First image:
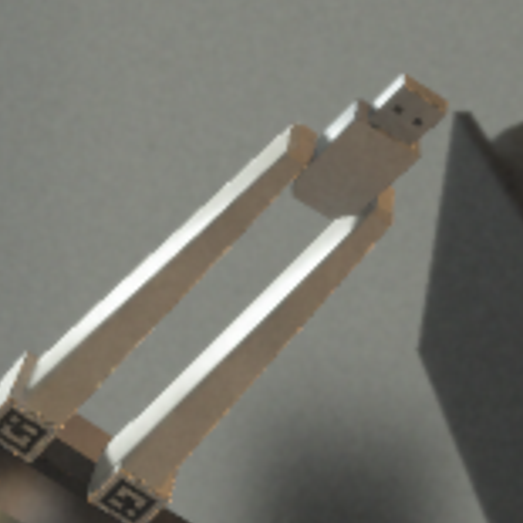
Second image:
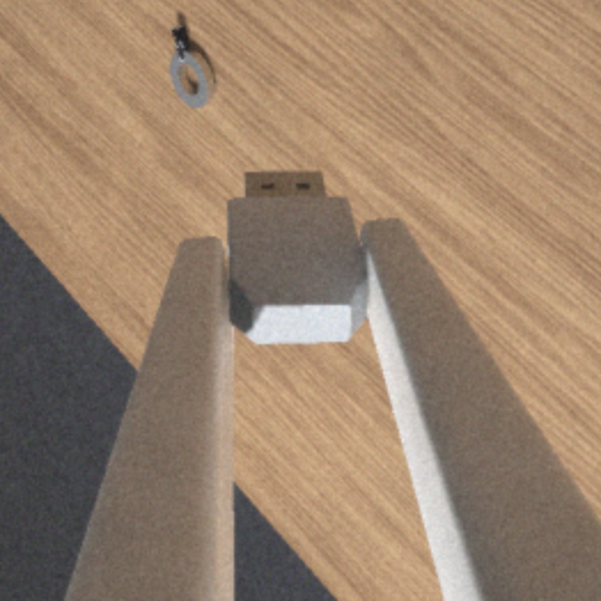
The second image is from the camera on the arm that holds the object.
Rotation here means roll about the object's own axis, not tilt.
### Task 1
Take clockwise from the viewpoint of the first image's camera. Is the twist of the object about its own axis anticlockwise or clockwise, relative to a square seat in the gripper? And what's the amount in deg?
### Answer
5° anticlockwise
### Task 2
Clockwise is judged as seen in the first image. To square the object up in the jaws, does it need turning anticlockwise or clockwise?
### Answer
clockwise
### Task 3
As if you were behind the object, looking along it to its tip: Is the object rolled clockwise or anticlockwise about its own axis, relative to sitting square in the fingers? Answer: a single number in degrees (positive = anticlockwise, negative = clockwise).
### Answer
-5
